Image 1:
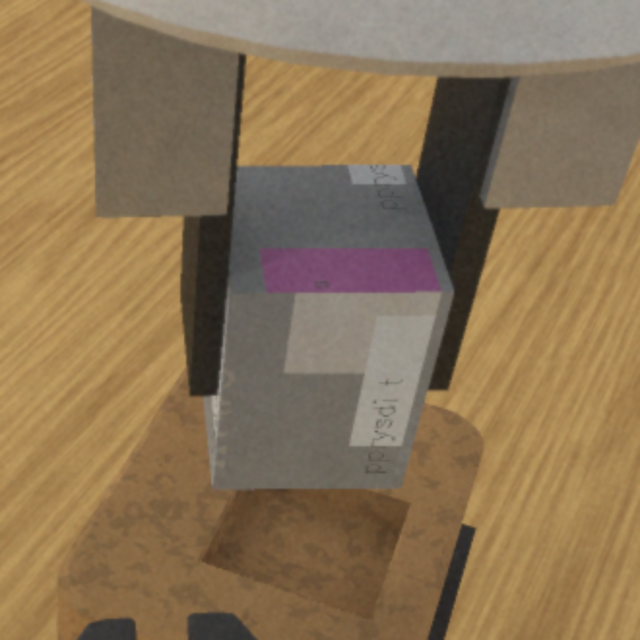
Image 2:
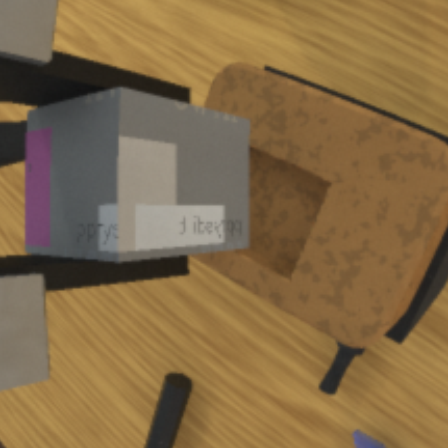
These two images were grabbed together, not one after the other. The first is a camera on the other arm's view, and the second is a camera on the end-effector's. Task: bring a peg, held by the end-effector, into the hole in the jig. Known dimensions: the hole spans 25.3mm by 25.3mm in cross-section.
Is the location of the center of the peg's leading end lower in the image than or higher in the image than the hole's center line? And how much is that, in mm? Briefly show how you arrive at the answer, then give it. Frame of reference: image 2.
Leading end at (198, 185), hole at (264, 209)
Gap along the axis ≈ 24.0 mm
Pushed straight in, it lands at (254, 186)
Its miss has a component of 23.1 px up in the image
Scale that way ≈ 4.14 px/mm
Offset = 23.1 / 4.14 = 5.6 mm
Final answer: Higher, 5.6 mm
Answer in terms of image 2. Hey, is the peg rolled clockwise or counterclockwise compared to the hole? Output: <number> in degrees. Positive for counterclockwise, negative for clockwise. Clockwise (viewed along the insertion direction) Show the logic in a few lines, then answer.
Across its leading end, its midline runs from (198, 245) to (199, 125)
Matched to the hole, that would run from (179, 239) to (219, 128)
So it's rolled about 25° counterclockwise
Final answer: 25
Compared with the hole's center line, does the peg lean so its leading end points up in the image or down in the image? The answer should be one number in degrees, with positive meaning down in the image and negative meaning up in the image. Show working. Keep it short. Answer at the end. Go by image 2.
Leading end at (198, 185)
30 mm back along its center line: (81, 178)
If it were straight, that would be at (91, 182)
The difference has a component of 4.5 px up in the image
At about 6.42 px/mm, that's 4.5 / 6.42 = 0.7 mm
Its back end leans asin(0.7 / 30) = 1° that way, so its leading end points down in the image
Final answer: 1
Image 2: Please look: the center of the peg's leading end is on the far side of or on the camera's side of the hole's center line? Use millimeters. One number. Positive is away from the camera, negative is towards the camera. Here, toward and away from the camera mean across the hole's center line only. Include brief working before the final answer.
Image 2: leading end at (198, 185), hole at (264, 209)
Image 1: leading end at (295, 420), hole at (309, 529)
Let g be the gap along the axis, d the offset away from image 2's camera, and s the offset downward in image 2
s ≈ -5.6 mm
In image 2 it looks 12.9 mm out along the axis: 0.45 g + 0.89 d + 0.04 s = 12.9
In image 1 it looks 14.0 mm out along the axis: 0.7 g - 0.69 d + 0.19 s = 14.0
Solving: g = 24.1 mm, d = 2.6 mm
Final answer: 2.6
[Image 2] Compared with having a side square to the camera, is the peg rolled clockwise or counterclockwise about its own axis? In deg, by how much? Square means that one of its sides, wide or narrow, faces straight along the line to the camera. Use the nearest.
Counterclockwise, 4°
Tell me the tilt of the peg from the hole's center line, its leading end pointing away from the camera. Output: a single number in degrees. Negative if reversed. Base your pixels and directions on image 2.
-5
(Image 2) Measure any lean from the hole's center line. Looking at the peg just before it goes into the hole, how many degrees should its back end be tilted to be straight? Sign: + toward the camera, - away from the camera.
+5°
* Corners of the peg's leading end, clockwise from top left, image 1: (199, 359), (369, 358), (401, 488), (212, 489)
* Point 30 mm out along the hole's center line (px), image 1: (339, 375)
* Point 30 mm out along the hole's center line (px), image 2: (192, 213)
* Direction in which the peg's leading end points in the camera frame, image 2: [0.46, -0.02, 0.89]
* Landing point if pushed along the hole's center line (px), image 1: (274, 541)
